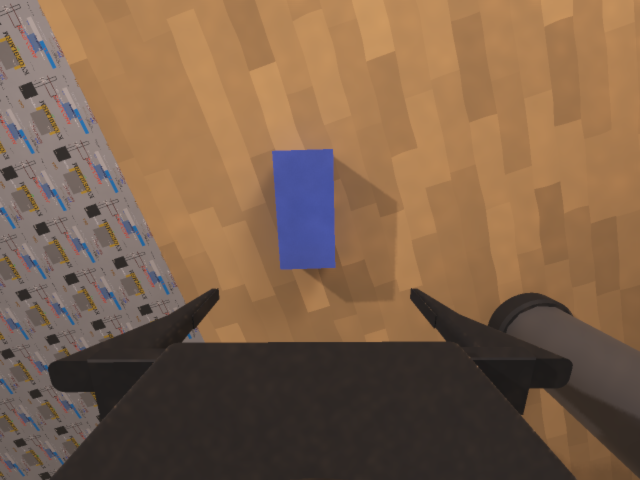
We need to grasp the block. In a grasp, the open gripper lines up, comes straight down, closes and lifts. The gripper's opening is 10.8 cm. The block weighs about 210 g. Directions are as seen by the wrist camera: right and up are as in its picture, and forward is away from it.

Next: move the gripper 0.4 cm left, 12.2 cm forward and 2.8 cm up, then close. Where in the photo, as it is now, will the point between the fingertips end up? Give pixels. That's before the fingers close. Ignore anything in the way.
(313, 242)

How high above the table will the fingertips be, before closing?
1.3 cm

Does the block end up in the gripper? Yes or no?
Yes
